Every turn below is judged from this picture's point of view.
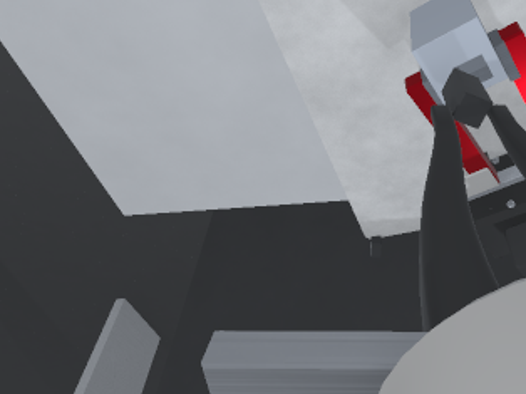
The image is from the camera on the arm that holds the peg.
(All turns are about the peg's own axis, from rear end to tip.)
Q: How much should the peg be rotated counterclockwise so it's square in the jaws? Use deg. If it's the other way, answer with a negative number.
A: +23.1
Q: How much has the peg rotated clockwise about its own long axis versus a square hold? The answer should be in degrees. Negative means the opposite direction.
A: +23.1
